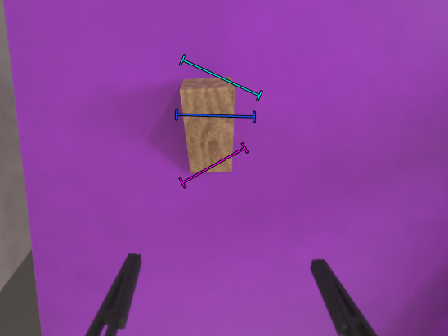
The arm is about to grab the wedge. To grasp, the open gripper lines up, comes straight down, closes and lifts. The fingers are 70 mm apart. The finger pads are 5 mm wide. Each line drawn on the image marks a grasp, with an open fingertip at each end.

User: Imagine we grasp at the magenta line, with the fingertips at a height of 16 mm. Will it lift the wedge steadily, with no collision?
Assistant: No
